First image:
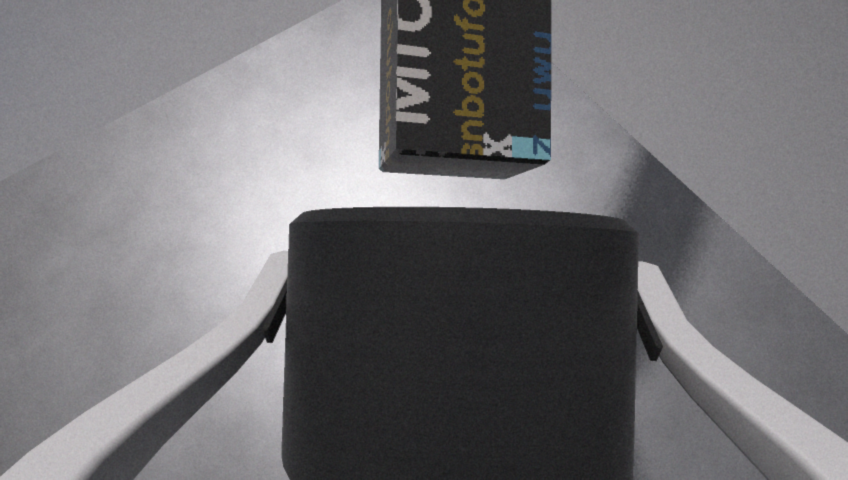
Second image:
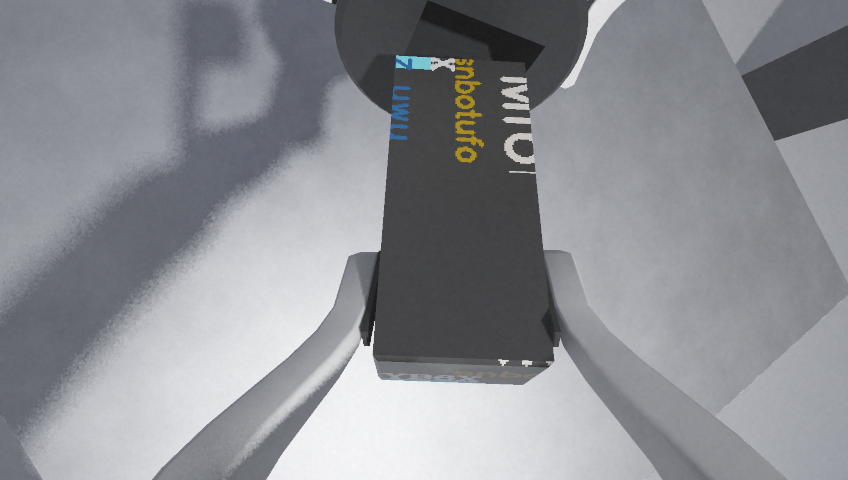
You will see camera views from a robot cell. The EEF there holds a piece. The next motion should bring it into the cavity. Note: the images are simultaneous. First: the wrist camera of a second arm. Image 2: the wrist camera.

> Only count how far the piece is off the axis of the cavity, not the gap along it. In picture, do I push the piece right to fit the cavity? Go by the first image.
No
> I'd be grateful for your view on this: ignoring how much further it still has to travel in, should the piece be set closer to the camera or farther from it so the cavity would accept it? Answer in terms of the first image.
closer
